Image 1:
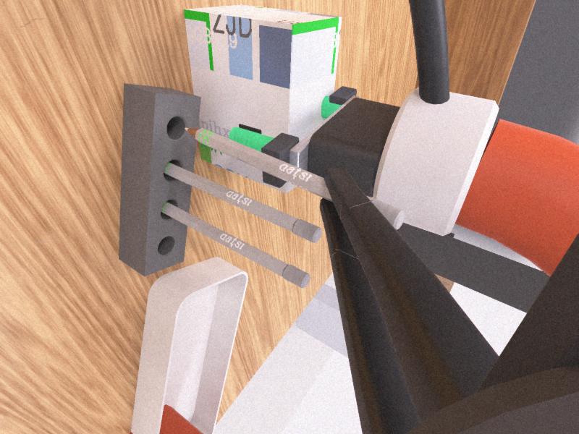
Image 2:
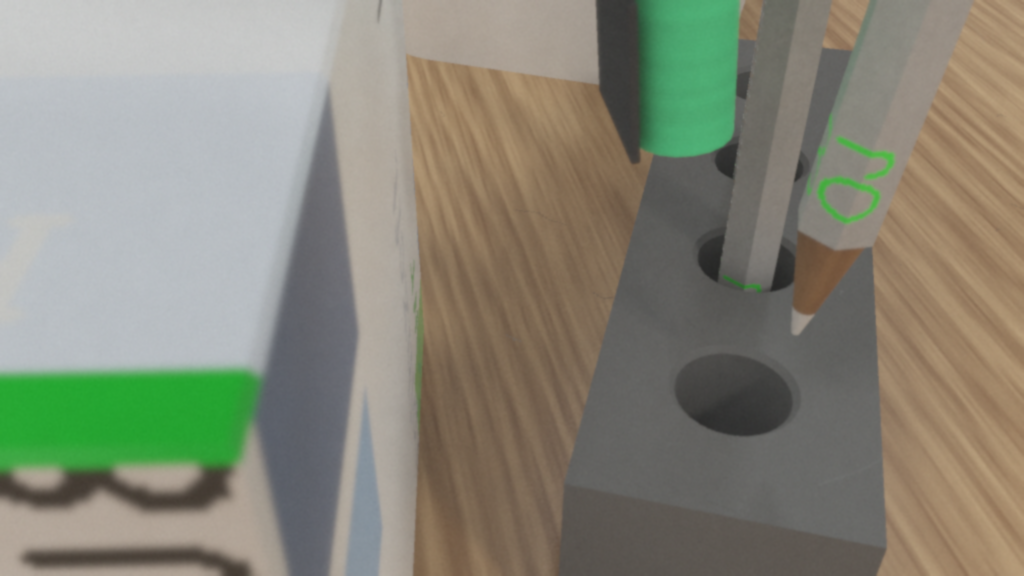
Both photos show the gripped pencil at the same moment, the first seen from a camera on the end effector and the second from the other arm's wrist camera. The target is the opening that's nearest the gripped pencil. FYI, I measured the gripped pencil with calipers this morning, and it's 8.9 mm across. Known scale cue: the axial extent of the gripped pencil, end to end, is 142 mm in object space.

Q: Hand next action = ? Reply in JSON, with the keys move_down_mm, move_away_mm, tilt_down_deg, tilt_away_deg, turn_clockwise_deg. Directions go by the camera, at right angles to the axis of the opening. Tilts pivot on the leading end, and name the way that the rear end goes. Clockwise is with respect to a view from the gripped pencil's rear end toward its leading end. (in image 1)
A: {"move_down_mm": 1.7, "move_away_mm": 6.0, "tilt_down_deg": -2, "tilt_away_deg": 5, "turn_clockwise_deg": 0}
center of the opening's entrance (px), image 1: (177, 128)
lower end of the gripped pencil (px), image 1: (185, 128)
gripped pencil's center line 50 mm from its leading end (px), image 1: (242, 152)
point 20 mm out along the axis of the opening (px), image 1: (199, 136)
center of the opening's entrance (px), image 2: (734, 388)
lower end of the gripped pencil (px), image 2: (795, 332)
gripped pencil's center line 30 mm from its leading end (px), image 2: (882, 99)
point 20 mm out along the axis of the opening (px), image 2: (759, 262)
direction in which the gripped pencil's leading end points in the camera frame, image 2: [-0.09, 0.77, 0.63]
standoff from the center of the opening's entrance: 13.3 mm
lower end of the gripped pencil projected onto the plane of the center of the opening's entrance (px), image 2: (775, 414)
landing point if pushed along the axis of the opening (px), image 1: (170, 123)
